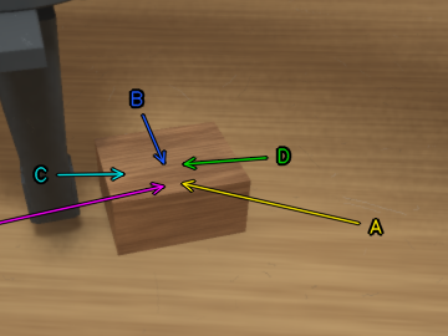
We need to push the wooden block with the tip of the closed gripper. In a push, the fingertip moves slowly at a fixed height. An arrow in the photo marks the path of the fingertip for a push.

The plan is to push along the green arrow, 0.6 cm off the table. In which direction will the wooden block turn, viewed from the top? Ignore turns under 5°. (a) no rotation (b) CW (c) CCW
c
